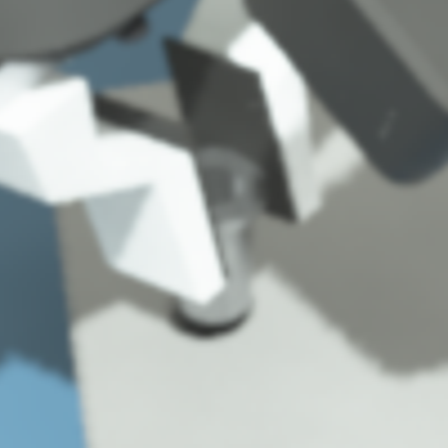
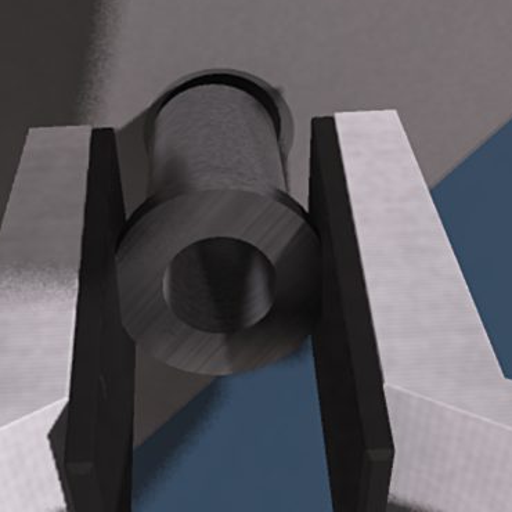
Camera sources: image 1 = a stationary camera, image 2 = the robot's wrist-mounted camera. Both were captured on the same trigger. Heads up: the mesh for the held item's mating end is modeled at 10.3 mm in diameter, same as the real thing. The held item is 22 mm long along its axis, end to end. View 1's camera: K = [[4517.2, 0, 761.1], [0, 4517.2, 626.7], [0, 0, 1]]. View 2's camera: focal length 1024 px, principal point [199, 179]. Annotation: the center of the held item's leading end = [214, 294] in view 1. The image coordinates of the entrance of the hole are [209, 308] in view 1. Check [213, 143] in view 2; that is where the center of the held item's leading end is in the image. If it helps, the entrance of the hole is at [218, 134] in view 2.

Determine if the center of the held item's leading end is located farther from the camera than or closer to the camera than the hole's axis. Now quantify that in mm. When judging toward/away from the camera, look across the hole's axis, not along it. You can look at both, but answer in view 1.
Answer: 0 mm
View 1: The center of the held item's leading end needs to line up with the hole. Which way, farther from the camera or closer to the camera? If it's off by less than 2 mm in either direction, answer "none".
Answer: none
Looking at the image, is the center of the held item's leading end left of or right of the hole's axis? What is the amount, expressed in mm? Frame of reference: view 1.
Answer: Right, 1 mm
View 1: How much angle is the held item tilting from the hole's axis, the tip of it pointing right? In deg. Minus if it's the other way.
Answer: -6
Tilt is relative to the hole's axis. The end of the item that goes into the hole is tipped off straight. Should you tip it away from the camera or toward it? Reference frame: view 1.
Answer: toward
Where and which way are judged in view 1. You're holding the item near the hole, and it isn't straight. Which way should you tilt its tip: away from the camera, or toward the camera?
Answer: toward
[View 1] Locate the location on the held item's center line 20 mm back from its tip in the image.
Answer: [214, 193]
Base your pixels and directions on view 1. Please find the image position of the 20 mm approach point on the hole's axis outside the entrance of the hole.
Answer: [193, 199]
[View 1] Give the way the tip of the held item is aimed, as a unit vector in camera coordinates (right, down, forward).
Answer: [-0.10, 0.62, 0.78]
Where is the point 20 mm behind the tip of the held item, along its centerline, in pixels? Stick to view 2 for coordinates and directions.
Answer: [219, 273]
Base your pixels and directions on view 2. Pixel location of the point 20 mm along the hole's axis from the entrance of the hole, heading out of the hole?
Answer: [229, 291]
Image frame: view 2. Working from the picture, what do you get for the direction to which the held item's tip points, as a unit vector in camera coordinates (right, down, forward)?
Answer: [-0.01, -0.45, 0.89]
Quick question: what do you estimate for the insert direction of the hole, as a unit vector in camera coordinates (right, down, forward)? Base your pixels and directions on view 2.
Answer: [-0.02, -0.57, 0.82]
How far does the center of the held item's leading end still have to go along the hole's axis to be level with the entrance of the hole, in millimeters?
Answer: 3 mm
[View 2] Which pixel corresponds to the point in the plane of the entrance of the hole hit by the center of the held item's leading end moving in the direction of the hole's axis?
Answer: [212, 125]
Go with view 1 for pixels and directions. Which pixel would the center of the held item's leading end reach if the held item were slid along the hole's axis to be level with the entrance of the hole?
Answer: [216, 309]
